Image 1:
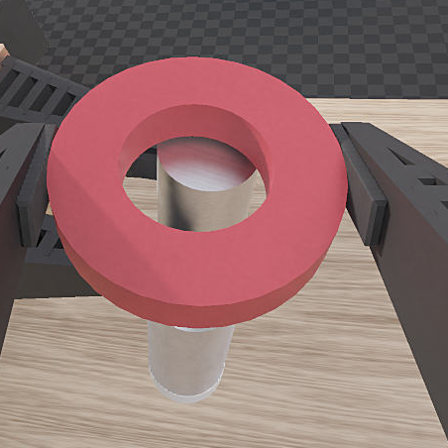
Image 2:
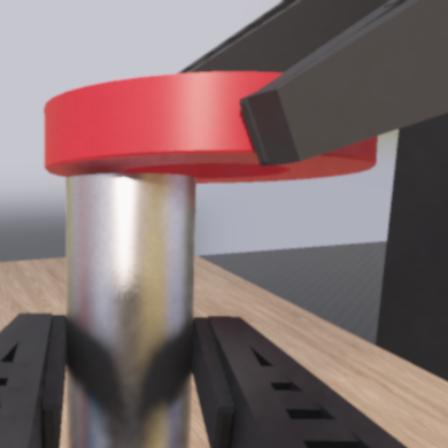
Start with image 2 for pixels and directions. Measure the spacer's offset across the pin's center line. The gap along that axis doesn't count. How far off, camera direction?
2.1 mm too far from the camera.
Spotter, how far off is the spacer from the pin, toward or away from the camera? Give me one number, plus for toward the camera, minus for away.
-2.1 mm
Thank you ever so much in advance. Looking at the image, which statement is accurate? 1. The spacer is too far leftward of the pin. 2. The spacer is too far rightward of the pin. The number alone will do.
2
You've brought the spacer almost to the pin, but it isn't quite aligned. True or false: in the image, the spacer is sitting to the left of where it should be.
False
